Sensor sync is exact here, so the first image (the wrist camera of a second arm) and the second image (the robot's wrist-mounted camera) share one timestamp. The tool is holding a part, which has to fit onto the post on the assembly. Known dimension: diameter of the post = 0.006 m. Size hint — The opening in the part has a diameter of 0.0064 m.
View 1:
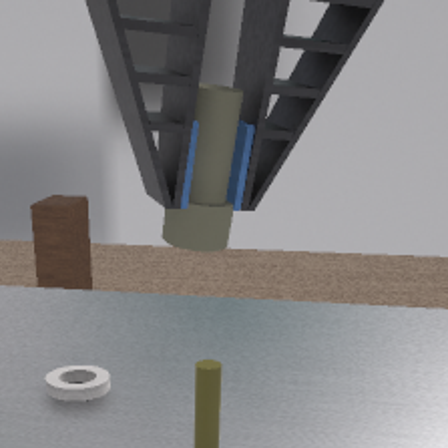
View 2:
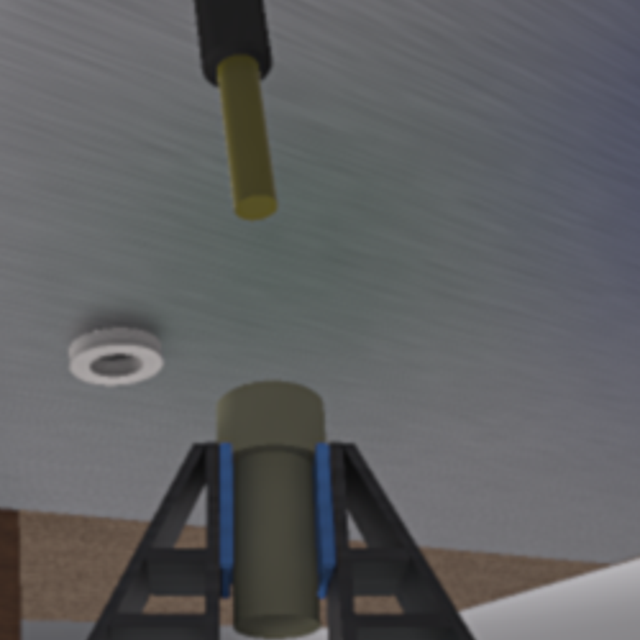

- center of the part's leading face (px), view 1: [194, 241]
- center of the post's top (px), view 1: [208, 364]
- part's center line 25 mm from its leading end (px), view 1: [212, 115]
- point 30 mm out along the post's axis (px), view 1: [212, 223]
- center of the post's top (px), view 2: [256, 208]
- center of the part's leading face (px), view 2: [269, 406]
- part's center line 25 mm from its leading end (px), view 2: [275, 587]
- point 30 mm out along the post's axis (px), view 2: [283, 415]
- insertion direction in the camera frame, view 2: [-0.10, -0.92, 0.39]
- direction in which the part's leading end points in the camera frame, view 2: [0.00, -0.87, 0.49]
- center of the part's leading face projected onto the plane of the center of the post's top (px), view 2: [249, 249]
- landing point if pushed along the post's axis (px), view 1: [192, 349]
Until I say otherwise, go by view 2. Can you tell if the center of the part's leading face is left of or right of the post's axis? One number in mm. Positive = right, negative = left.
-1.6
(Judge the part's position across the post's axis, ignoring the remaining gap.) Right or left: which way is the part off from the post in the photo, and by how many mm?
Left, 1.6 mm
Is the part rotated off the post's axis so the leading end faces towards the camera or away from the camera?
away
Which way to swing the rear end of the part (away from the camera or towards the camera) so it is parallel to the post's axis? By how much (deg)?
away, 7 degrees
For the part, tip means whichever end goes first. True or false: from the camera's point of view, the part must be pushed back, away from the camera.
False
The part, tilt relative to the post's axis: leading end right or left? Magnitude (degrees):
right, 5 degrees
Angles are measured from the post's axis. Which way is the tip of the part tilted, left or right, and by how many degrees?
Right, 5 degrees
